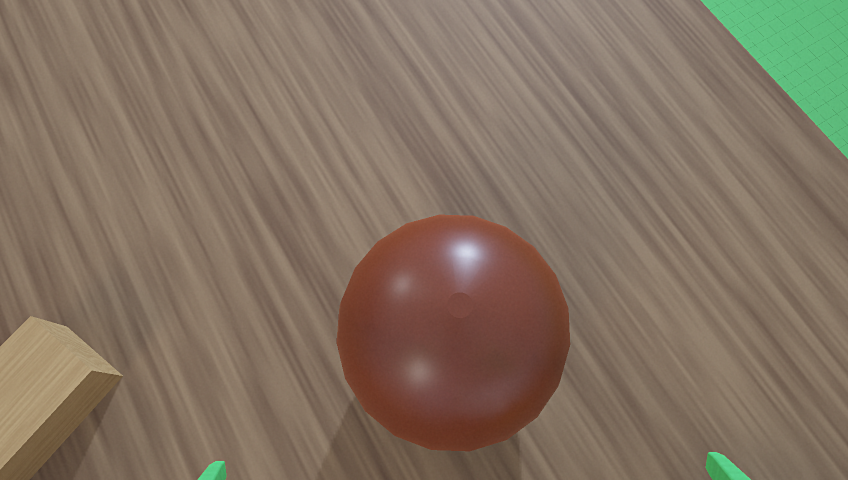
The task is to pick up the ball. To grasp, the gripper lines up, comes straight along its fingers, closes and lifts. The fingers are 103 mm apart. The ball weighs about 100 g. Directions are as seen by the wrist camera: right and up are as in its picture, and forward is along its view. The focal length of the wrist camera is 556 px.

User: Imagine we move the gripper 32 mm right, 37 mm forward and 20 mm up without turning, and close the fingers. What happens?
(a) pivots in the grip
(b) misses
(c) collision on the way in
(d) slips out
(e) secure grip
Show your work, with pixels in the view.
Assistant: Open fingertips: (388, 341) and (755, 336)
Their height above the table: 48 mm
Way in: a finger hits the ball at (385, 374).
Answer: c

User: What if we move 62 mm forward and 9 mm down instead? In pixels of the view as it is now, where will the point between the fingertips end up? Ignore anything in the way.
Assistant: (452, 415)

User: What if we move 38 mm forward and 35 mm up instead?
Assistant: (456, 287)

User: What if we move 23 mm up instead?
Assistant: (467, 358)

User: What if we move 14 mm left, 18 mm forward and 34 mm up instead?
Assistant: (405, 297)

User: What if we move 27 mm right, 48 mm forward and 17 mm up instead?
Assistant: (543, 343)

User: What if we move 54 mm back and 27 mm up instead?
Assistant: (503, 421)
